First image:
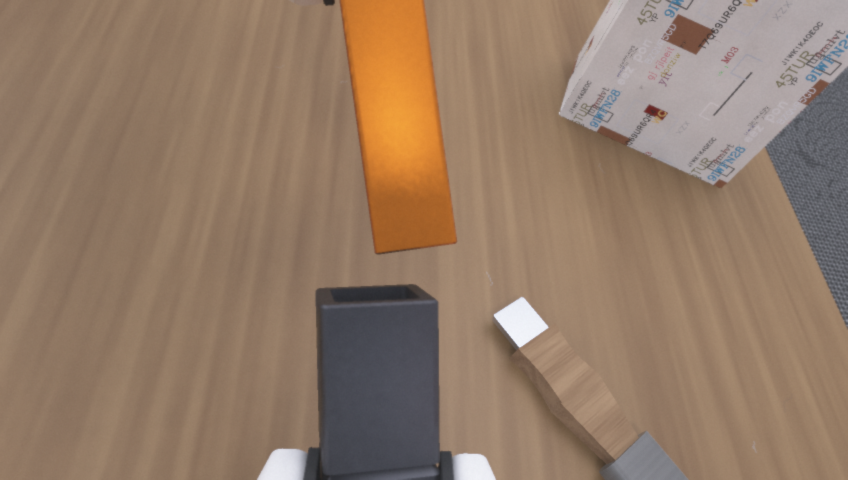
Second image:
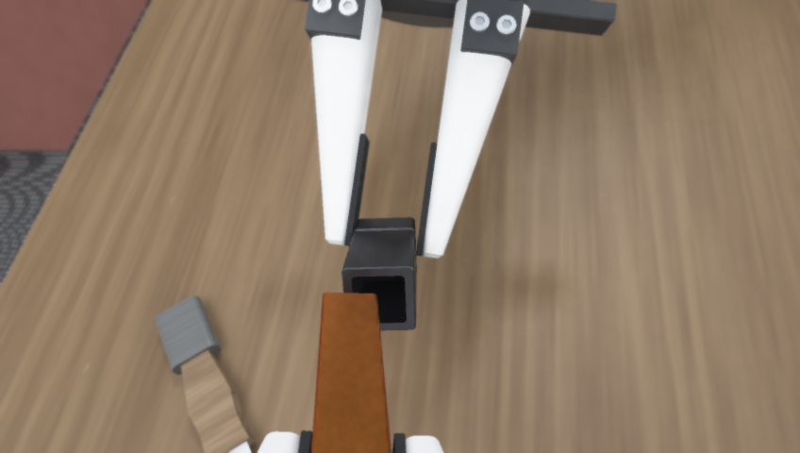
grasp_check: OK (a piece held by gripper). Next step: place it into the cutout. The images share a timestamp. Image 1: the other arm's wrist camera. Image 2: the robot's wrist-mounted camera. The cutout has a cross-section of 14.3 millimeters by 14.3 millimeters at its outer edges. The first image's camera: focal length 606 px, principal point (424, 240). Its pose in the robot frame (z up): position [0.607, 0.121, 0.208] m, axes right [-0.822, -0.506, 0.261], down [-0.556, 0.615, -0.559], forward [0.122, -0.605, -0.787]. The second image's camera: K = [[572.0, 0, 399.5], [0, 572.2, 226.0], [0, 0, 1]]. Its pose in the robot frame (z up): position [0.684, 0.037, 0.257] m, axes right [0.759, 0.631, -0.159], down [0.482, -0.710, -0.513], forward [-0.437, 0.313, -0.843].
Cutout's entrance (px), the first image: (373, 293)
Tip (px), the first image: (414, 248)
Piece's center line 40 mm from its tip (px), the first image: (382, 21)
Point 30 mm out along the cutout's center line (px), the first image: (370, 119)
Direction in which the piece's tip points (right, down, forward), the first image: [0.14, 0.99, 0.02]
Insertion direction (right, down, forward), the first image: [0.01, 1.00, 0.07]
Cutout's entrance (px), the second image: (379, 300)
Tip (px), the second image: (348, 315)
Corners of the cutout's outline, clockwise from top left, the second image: (351, 276), (404, 275), (406, 322), (354, 323)
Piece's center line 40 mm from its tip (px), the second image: (349, 430)
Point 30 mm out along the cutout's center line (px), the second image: (370, 364)
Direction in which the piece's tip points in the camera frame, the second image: [-0.08, -0.42, 0.90]
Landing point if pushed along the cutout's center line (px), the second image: (352, 301)
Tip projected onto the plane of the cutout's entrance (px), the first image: (414, 291)

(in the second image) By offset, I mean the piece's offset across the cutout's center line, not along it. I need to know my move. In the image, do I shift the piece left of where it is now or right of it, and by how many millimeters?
Right of it, 7.2 mm

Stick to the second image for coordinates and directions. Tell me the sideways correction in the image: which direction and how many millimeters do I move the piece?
Right, 7.2 mm

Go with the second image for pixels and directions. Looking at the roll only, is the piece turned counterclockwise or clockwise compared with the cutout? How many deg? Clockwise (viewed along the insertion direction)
Clockwise, 7°

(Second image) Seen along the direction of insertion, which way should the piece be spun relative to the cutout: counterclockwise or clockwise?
It should be spun counterclockwise.

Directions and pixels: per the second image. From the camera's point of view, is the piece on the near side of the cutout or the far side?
The far side.

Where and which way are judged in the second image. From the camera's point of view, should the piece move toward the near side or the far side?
Toward the near side.

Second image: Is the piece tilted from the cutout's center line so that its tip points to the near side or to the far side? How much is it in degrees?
Near side, 3°

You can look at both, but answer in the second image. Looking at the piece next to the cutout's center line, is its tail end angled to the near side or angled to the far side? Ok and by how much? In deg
Far side, 3°

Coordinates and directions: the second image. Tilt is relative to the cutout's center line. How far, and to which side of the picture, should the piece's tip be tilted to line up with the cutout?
7° to the right
